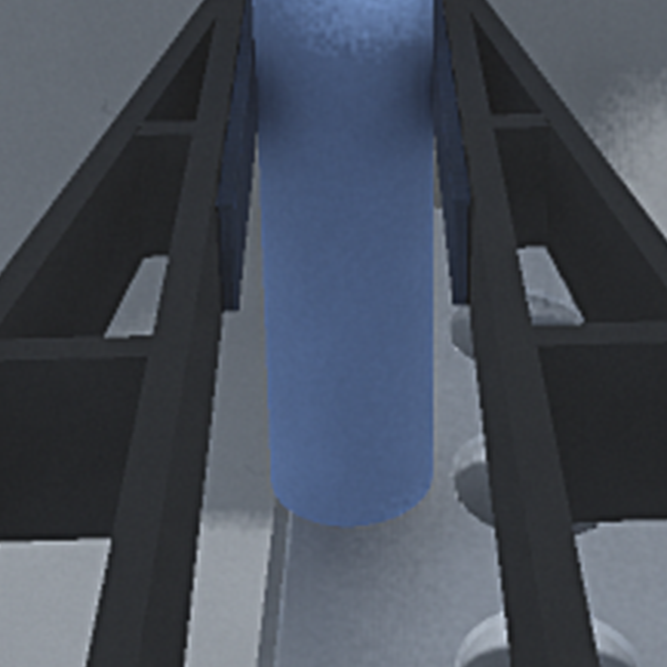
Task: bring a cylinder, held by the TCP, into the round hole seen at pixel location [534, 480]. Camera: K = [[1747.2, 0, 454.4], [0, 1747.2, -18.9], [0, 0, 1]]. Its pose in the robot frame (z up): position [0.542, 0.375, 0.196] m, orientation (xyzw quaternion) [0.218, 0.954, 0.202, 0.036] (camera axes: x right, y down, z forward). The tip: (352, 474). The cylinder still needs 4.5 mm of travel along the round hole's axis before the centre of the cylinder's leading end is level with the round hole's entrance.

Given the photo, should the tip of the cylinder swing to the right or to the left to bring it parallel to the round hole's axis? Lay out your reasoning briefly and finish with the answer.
Tip at (352, 474)
30 mm back along its center line: (346, 168)
If it were straight, that would be at (375, 177)
The difference has a component of 30.3 px to the left
At about 12.29 px/mm, that's 30.3 / 12.29 = 2.5 mm
Its back end leans asin(2.5 / 30) = 5° that way, so its tip points to the right
Answer: left

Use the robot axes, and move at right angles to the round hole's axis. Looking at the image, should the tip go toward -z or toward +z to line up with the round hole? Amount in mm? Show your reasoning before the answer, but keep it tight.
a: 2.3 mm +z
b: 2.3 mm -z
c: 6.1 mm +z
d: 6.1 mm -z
Move to the right ≈ 16.4 mm, along [-0.86, 0.51, 0.08]
Move away from the viewer ≈ 7.4 mm, along [-0.07, 0.04, -1.00]
z: 16.4 × 0.08 + 7.4 × -1.0 = -6.1 mm
Answer: d

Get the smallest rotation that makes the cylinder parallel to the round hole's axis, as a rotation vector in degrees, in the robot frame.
[-2, 1, -5]

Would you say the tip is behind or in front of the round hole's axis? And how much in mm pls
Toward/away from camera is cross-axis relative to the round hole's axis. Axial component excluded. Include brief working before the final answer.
Tip at (352, 474), round hole at (534, 480)
Gap along the axis ≈ 4.5 mm
Pushed straight in, it lands at (348, 514)
Its miss has a component of 54.8 px toward the viewer
Scale that way ≈ 7.37 px/mm
Offset = 54.8 / 7.37 = 7.4 mm
Answer: in front, 7.4 mm

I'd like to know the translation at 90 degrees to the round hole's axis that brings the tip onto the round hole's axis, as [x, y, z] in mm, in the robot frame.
[-14.6, 8.6, -6.1]

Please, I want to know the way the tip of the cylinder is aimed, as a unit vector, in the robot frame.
[0.44, 0.90, 0.05]

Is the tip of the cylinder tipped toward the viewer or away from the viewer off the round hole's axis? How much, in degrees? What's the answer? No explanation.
toward, 2°

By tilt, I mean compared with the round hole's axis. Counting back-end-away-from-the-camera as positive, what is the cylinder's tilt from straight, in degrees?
2 degrees

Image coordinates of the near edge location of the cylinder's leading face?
(342, 526)

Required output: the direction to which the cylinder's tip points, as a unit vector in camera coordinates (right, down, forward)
[-0.01, 0.93, 0.36]
